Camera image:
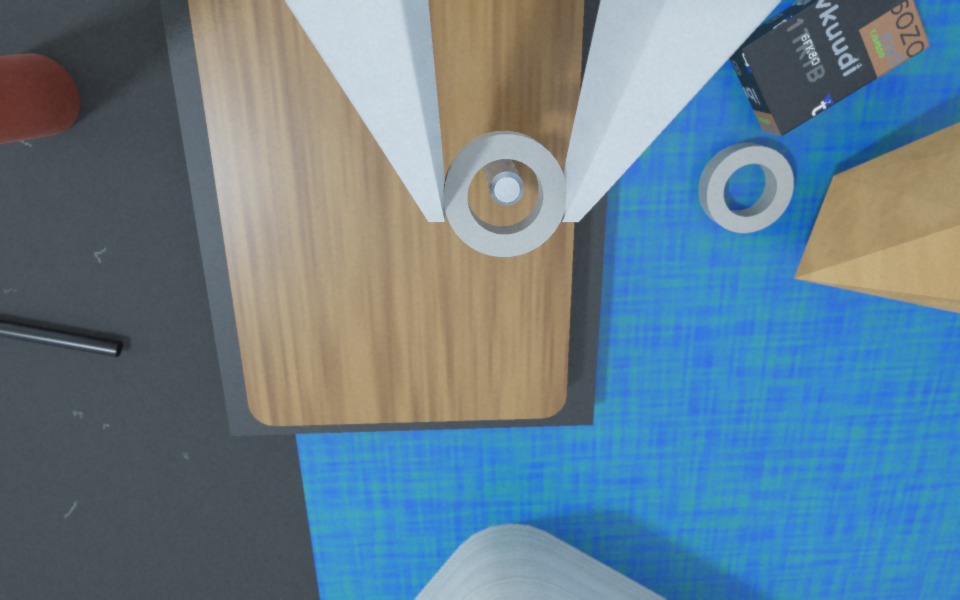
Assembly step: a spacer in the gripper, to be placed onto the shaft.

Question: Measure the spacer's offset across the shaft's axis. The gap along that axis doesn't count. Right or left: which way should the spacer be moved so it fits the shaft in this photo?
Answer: right

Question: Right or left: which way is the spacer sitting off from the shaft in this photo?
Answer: left
